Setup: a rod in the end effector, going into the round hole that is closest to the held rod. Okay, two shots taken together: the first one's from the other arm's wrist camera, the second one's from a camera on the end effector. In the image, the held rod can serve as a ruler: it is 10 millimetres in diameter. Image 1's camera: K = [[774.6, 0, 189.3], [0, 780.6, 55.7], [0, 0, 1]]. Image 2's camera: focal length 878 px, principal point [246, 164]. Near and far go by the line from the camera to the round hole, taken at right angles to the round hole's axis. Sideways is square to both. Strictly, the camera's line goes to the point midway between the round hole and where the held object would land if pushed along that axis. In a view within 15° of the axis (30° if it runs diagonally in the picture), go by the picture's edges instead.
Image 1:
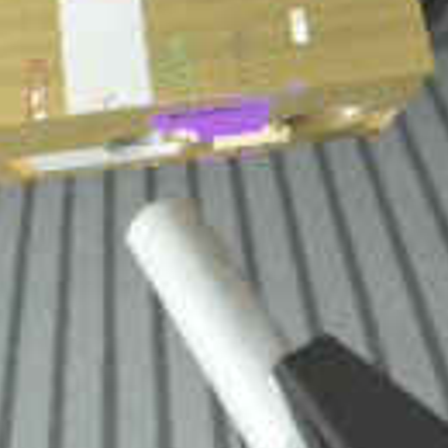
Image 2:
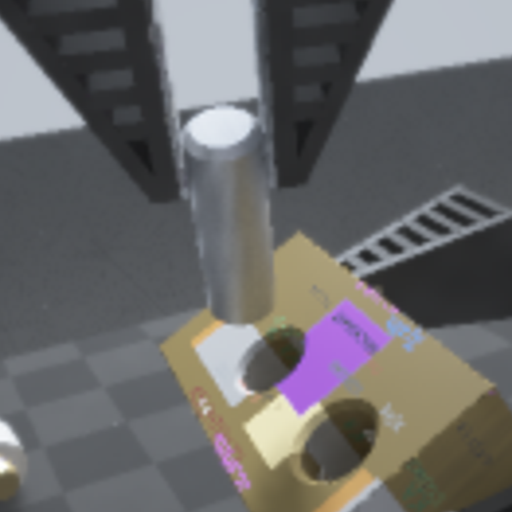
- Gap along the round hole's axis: 10.0 mm
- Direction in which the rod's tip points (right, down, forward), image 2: [0.08, 0.75, 0.66]
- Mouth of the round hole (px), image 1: [152, 143]
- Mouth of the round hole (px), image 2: [270, 359]
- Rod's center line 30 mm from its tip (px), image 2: [223, 146]
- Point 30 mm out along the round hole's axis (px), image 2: [152, 211]

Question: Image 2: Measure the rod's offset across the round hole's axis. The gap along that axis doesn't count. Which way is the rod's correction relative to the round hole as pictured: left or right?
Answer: Left

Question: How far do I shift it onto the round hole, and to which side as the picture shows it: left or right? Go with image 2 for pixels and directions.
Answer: 1.9 mm to the left
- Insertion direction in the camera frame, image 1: [-0.12, -0.93, 0.34]

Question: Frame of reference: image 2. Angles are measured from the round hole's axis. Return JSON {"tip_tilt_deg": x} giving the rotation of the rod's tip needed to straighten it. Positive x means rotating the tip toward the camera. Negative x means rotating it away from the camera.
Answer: {"tip_tilt_deg": 25.8}

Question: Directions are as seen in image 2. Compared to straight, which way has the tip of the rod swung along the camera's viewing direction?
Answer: Away from the camera
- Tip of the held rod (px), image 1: [156, 215]
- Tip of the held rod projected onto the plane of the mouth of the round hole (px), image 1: [148, 140]
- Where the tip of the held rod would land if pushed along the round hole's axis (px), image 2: [279, 350]
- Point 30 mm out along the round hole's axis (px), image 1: [178, 379]
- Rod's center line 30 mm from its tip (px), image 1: [291, 425]

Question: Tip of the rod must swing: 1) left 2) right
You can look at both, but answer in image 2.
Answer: 2
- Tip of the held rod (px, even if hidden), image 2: [242, 303]
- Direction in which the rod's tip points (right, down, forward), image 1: [-0.51, -0.63, 0.59]
